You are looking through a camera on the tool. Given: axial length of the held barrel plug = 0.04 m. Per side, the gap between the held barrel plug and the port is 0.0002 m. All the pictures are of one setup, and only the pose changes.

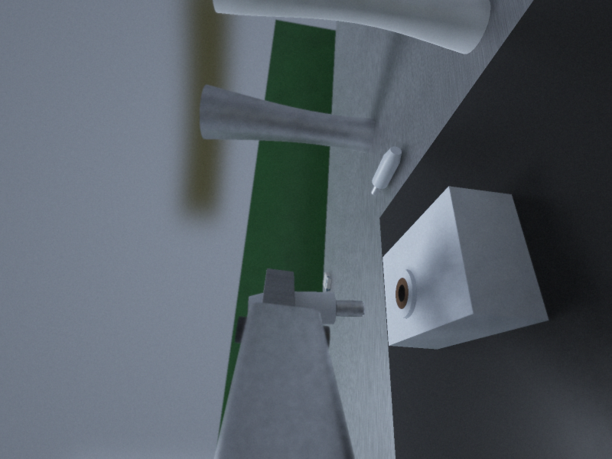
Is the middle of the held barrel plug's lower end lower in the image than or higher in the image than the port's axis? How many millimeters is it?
6.4 mm lower

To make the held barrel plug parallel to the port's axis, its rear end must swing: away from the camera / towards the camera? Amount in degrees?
0°
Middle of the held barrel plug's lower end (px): (363, 308)
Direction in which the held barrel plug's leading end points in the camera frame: [0.99, 0.04, 0.12]

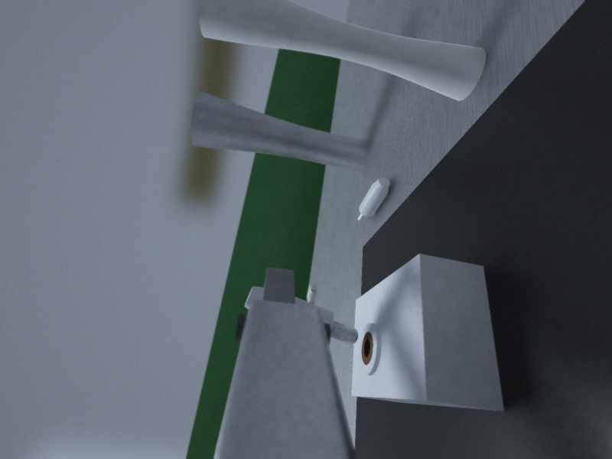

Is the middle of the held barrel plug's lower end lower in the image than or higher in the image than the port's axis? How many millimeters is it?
2.8 mm higher
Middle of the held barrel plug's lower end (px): (355, 337)
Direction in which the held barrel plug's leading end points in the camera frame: [0.92, 0.38, 0.11]

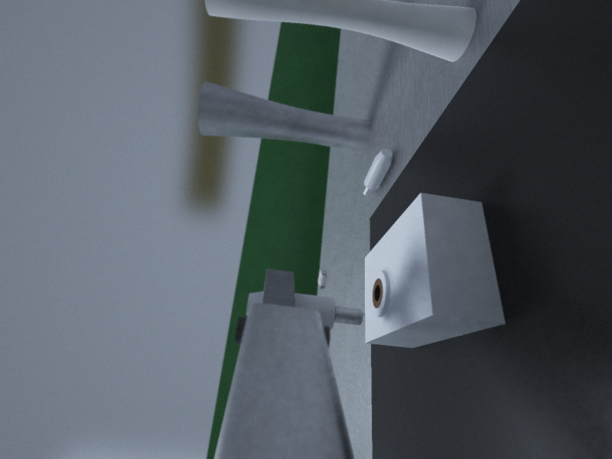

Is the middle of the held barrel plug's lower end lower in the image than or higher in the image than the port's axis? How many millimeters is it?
8.9 mm lower

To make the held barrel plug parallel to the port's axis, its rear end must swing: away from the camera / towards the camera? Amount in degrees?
0°
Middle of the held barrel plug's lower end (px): (362, 317)
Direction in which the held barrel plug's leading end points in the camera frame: [0.99, 0.14, 0.10]

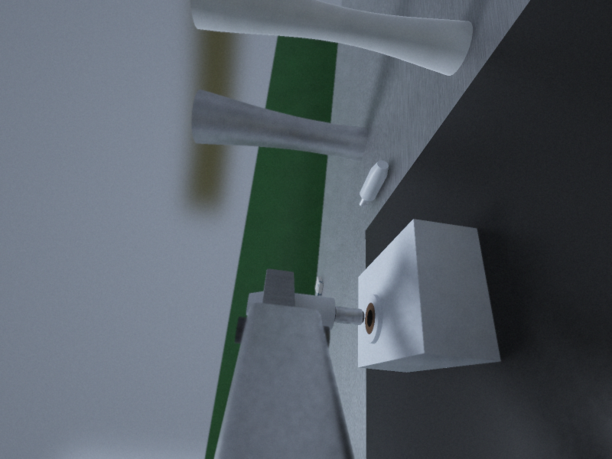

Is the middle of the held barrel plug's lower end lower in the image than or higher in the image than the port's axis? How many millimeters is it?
0.0 mm

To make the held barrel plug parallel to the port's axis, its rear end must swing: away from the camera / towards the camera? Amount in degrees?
0°
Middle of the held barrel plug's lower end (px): (362, 317)
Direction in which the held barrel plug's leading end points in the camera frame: [0.99, 0.14, 0.10]
